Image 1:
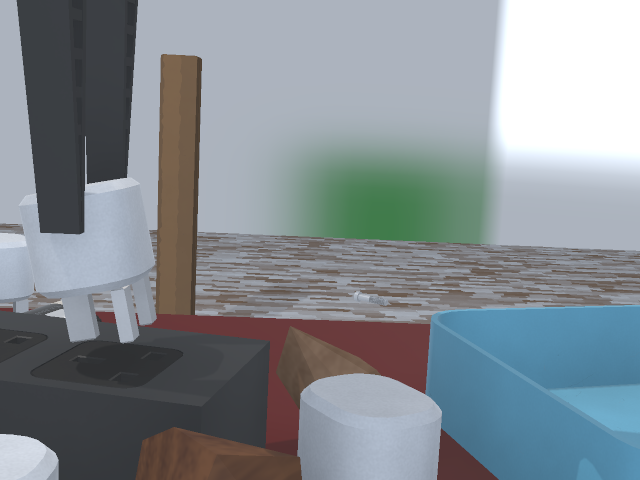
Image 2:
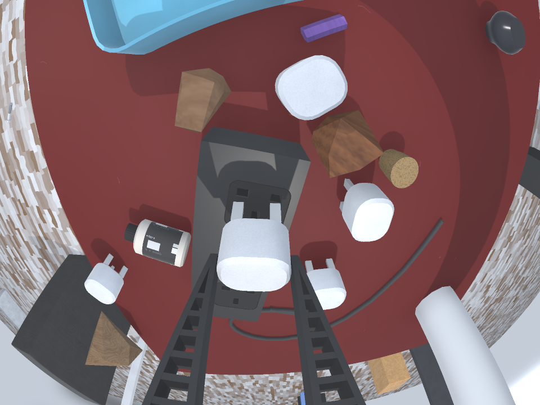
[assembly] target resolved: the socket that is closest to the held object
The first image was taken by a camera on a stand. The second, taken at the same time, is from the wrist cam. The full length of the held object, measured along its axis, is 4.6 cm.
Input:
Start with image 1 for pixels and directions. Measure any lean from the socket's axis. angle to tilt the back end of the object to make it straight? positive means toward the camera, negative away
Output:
+4.9°

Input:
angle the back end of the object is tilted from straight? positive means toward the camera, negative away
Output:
-4.9°

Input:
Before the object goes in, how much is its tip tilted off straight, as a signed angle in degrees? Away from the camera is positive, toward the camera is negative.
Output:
-4.9°

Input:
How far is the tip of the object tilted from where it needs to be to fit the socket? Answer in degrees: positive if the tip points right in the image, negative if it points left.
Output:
+11.3°
